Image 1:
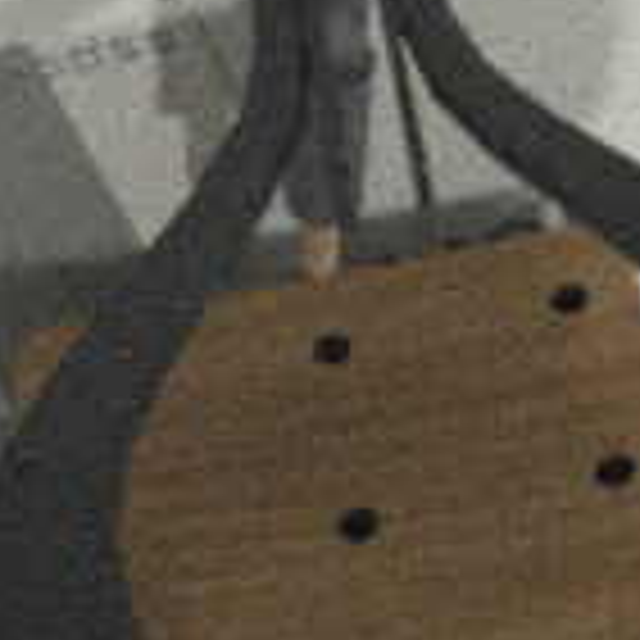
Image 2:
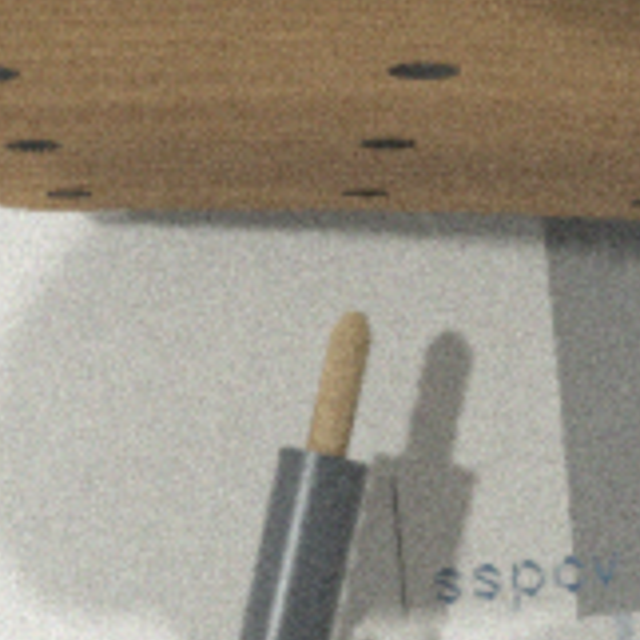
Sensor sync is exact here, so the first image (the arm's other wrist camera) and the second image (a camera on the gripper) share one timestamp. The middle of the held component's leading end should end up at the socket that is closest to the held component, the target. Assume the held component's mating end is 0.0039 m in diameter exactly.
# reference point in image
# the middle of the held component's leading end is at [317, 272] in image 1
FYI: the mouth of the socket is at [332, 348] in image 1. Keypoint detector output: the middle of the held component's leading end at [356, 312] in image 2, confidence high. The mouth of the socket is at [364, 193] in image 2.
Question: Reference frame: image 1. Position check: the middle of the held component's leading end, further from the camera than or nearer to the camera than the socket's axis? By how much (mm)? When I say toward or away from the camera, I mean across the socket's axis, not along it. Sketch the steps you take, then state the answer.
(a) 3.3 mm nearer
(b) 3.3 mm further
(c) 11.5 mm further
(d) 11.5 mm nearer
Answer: Image 1: tip at [317, 272], socket at [332, 348]
Image 2: tip at [356, 312], socket at [364, 193]
Let g be the gap along the axis, d the offset away from image 1's camera, and s the offset to the right in image 1
s ≈ 0.9 mm
In image 1 it looks 8.7 mm out along the axis: 0.57 g + 0.82 d = 8.7
In image 2 it looks 11.0 mm out along the axis: 0.99 g + 0.16 d + 0.01 s = 11.0
Solving: g = 10.6 mm, d = 3.3 mm
Answer: b

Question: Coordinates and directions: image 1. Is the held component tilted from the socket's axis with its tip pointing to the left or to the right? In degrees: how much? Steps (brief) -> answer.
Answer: Tip at [317, 272]
30 mm back along its center line: [330, 92]
If it were straight, that would be at [264, 98]
The difference has a component of 64.3 px to the right
At about 10.25 px/mm, that's 64.3 / 10.25 = 6.3 mm
Its rear end leans asin(6.3 / 30) = 12° that way, so its tip points to the left
Answer: 12° left

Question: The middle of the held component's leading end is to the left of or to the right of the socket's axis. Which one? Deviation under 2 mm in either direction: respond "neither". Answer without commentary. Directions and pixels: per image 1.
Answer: neither
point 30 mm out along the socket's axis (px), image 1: [283, 190]
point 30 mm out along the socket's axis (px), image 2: [364, 523]
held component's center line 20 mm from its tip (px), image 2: [310, 523]
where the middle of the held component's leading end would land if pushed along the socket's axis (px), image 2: [356, 198]
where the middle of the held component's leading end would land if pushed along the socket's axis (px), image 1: [333, 324]

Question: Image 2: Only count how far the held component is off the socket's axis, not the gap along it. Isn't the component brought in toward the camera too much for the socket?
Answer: No
